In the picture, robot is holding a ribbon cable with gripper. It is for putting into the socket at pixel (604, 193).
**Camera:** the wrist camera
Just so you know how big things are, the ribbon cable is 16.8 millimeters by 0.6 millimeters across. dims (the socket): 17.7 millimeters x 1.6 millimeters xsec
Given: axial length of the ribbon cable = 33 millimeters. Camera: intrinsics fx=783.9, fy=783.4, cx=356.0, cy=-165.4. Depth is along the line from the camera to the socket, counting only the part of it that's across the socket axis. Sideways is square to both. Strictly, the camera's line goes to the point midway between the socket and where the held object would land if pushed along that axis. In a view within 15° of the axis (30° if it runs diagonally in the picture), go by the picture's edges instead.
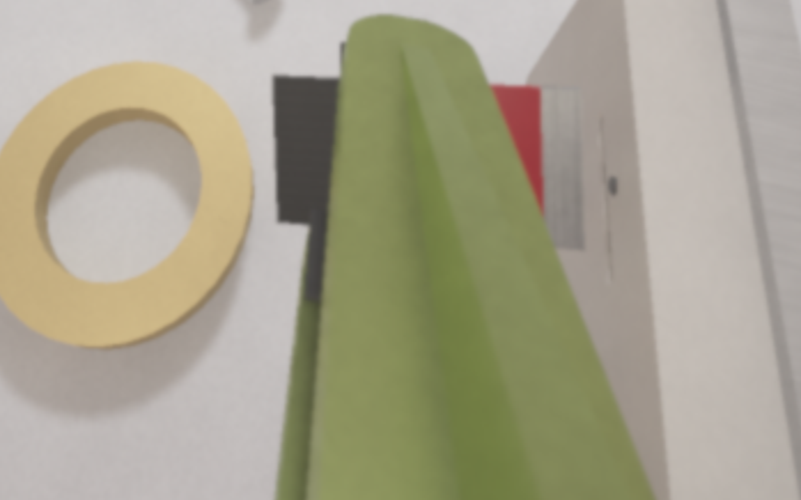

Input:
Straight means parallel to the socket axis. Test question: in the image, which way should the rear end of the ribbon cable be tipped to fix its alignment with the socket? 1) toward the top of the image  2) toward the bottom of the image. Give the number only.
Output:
1
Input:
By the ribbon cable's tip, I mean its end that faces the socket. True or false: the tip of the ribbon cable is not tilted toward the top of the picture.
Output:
False
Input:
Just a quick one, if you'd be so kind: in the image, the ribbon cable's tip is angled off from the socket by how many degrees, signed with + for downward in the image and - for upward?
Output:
-3.6°
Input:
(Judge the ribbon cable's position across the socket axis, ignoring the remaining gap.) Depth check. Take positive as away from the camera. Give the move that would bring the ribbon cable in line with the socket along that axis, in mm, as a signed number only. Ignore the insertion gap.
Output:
+11.9
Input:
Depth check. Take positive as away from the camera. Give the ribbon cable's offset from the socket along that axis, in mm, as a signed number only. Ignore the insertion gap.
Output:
-11.9
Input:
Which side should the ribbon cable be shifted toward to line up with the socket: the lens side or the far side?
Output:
the far side
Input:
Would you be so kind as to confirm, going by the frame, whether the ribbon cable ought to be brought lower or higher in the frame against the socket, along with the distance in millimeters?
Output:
Lower, 2.2 mm
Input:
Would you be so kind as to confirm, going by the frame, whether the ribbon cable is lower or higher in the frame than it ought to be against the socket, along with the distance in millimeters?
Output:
Higher, 2.2 mm
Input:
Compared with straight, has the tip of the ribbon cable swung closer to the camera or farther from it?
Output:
closer
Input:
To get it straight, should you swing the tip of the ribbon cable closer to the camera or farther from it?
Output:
farther
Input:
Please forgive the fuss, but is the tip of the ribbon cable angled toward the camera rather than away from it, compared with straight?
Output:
Yes
